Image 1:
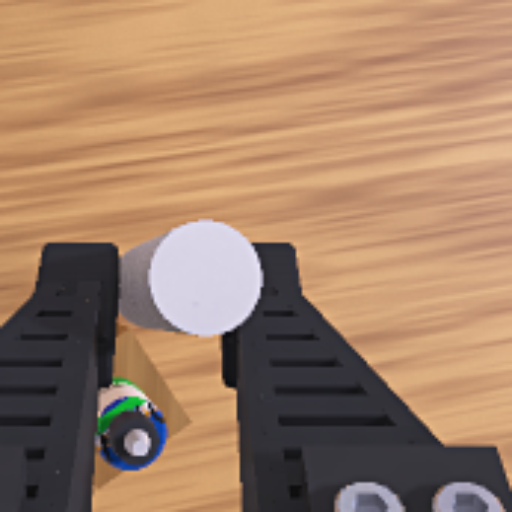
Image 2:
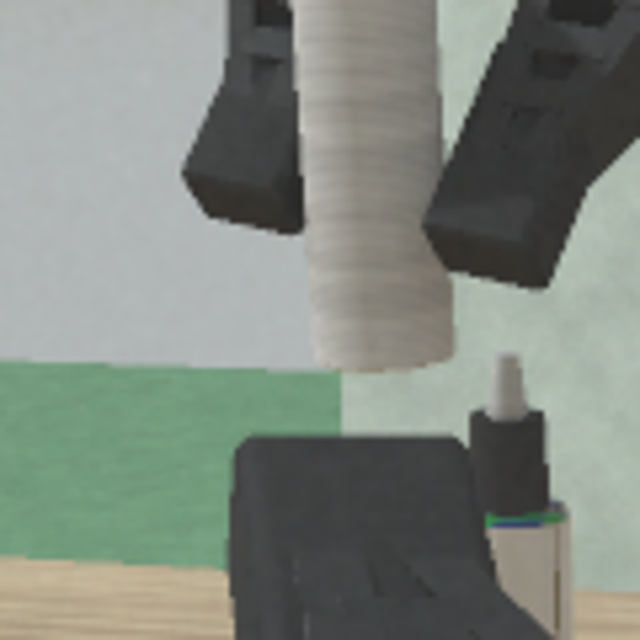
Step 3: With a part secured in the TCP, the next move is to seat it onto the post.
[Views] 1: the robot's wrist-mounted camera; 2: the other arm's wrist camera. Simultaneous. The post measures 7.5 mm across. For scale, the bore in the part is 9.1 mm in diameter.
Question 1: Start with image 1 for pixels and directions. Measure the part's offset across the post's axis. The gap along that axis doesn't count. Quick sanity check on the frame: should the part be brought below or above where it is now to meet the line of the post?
Below
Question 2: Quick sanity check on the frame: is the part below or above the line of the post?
Above
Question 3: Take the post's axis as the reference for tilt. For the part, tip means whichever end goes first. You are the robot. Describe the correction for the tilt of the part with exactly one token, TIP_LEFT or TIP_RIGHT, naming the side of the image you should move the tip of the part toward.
TIP_RIGHT
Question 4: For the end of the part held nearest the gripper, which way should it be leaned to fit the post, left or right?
left
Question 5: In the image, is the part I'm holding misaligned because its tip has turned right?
No
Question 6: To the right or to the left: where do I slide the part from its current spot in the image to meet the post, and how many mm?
To the left, 1.1 mm
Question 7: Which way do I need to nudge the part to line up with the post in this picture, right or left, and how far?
Left, 1.1 mm
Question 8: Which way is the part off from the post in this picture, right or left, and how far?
Right, 1.1 mm
